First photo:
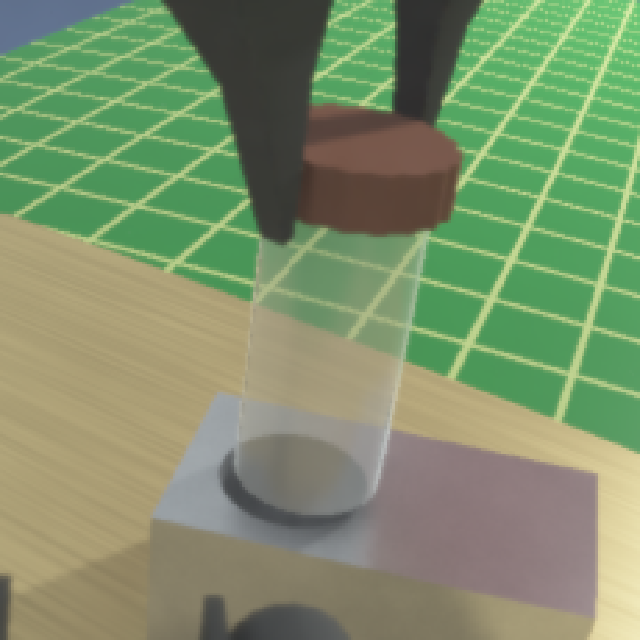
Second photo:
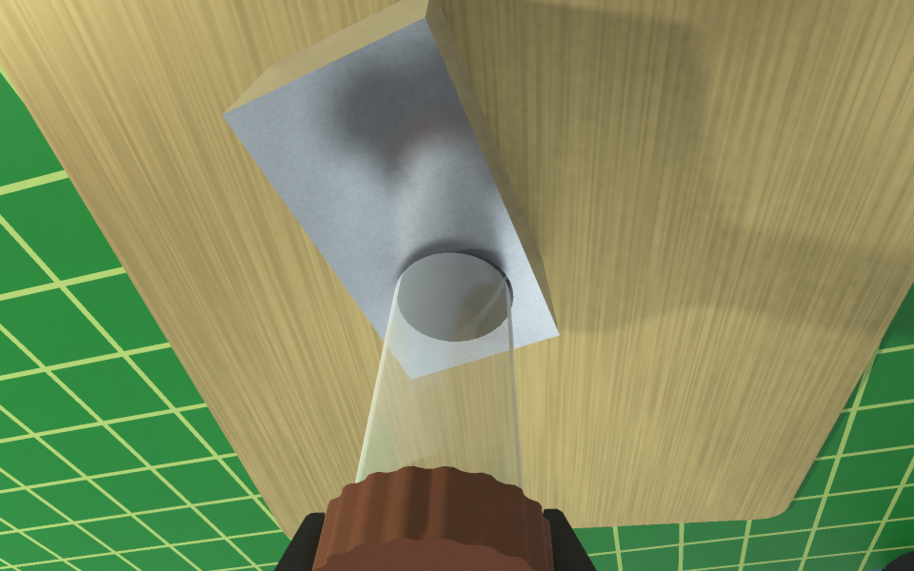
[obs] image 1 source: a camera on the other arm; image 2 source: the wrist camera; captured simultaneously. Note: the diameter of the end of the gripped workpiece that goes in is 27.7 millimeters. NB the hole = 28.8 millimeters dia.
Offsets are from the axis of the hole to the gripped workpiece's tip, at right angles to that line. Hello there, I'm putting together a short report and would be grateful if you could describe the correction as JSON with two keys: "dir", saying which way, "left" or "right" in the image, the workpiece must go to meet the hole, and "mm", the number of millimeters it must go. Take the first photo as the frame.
{"dir": "left", "mm": 2.3}
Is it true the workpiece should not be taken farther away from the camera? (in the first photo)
No
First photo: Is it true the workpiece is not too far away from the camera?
Yes
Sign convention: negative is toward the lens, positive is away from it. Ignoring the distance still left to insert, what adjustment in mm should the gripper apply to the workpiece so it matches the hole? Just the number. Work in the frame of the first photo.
0.6
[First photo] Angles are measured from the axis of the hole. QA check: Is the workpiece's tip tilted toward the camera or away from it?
The tip is tilted 2° toward the camera.
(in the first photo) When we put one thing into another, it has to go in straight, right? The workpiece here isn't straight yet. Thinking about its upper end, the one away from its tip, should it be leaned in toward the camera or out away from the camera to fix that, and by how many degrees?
In toward the camera, 2 degrees.
